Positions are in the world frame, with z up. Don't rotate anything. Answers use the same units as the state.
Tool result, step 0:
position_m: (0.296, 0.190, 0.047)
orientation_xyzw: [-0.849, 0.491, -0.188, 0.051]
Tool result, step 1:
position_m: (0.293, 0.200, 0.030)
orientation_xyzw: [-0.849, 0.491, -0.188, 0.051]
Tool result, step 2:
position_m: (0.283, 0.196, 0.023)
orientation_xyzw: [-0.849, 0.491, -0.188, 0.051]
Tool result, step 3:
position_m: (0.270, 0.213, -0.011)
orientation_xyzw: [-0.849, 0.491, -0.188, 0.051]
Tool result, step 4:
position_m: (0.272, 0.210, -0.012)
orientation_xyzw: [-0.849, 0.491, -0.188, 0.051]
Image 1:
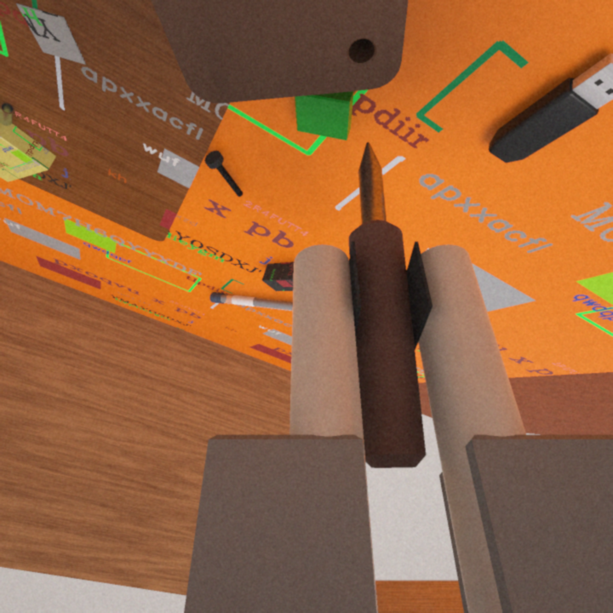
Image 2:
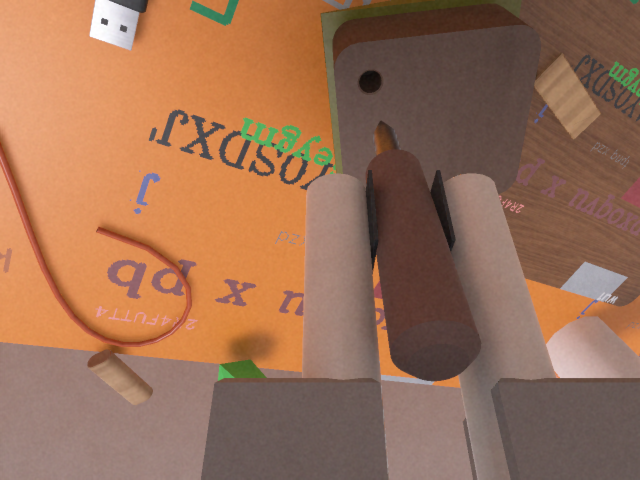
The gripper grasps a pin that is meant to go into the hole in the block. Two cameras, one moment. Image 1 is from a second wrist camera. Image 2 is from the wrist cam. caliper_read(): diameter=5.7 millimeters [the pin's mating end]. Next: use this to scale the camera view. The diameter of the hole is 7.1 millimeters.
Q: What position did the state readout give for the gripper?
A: (0.272, 0.210, -0.012)

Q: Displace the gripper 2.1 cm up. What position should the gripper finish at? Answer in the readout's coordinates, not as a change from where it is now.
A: (0.272, 0.210, 0.009)

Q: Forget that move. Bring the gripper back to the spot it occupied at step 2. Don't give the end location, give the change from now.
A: (0.011, -0.014, 0.035)

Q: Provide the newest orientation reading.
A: [-0.849, 0.491, -0.188, 0.051]
